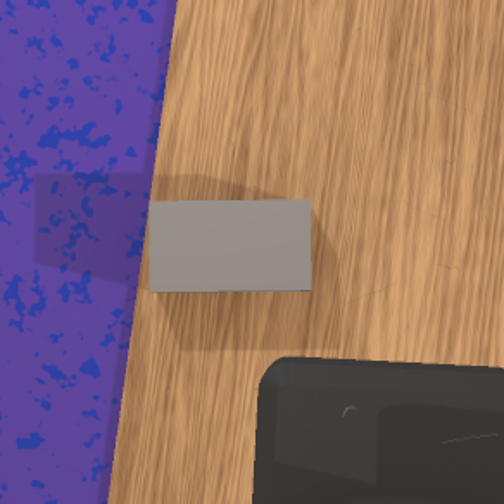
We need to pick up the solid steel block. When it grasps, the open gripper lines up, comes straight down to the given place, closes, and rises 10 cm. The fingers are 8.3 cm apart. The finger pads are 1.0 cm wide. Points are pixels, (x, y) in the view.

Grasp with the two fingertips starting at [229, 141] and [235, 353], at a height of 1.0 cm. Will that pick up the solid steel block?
Yes.
